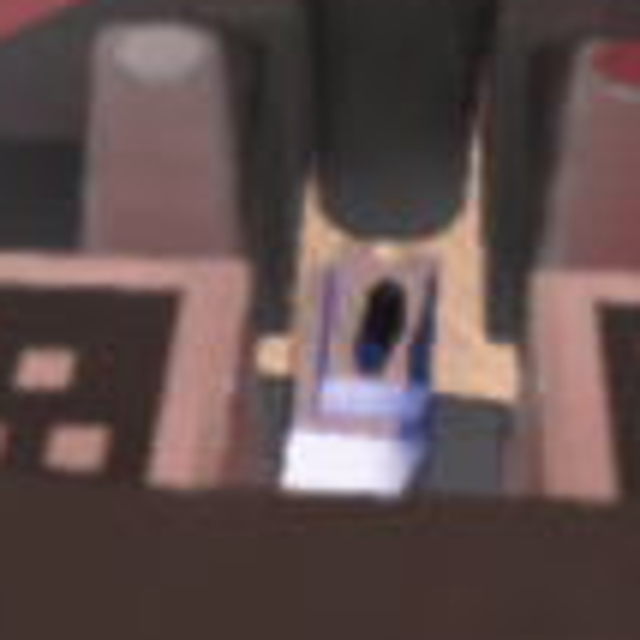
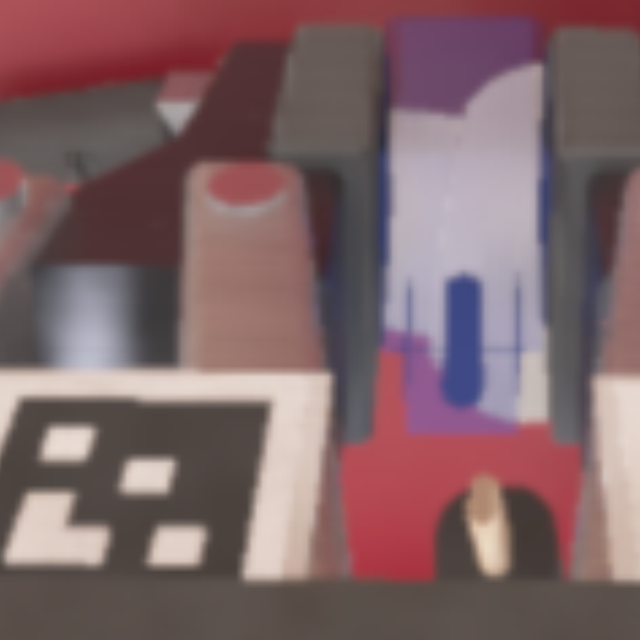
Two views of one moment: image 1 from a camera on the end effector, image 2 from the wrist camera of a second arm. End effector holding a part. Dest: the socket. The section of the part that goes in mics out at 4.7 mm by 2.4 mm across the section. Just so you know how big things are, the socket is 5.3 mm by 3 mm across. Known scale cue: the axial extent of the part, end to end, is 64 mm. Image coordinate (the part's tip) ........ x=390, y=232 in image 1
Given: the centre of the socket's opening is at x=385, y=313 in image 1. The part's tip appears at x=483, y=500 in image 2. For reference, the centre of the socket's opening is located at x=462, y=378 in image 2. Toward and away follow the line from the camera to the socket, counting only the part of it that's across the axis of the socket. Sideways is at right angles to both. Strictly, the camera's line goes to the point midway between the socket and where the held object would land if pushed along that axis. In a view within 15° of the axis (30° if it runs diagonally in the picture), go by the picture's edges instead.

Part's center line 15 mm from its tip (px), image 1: x=393, y=124
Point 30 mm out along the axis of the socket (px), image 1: x=441, y=188
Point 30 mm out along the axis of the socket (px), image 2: x=459, y=601
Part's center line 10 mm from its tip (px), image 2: x=496, y=552
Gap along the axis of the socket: 16.9 mm
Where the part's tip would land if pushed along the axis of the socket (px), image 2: x=486, y=369
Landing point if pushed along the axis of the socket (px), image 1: x=363, y=298

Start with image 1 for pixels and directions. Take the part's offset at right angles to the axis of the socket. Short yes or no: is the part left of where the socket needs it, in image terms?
Yes

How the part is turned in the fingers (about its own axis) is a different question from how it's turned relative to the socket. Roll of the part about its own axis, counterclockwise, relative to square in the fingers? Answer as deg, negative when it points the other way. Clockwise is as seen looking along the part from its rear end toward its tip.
0

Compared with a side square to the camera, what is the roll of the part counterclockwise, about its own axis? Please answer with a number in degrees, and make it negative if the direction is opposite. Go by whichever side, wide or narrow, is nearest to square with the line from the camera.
0

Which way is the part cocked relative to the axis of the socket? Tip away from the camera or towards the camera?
Towards

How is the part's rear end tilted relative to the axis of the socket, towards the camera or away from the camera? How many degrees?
7 degrees away

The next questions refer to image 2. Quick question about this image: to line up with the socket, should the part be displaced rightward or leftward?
It should be displaced leftward.

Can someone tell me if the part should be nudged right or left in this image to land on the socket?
It should be nudged left.
